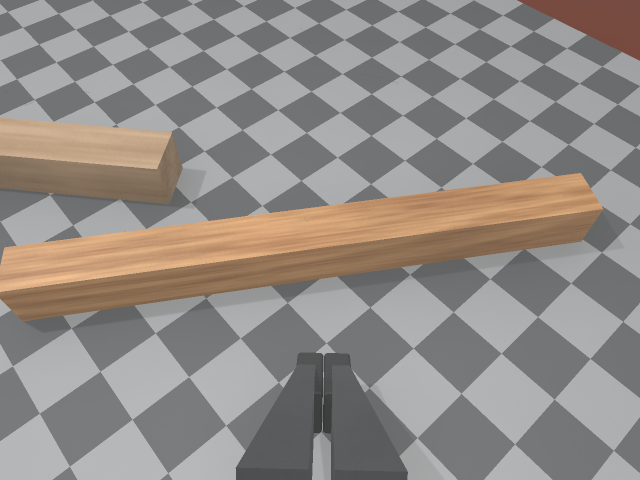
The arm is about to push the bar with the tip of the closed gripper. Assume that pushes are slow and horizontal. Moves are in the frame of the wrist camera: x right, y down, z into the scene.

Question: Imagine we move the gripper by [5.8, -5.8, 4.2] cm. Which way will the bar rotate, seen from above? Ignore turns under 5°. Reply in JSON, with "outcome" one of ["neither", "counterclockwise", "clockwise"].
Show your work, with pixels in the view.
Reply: The push goes from [323, 371] to [462, 204].
In the view, it goes mostly up.
The center of mass is at [312, 244].
The push's line passes right of the center of mass.
Pushing up, right of the center of mass, turns it counterclockwise.
Answer: {"outcome": "counterclockwise"}
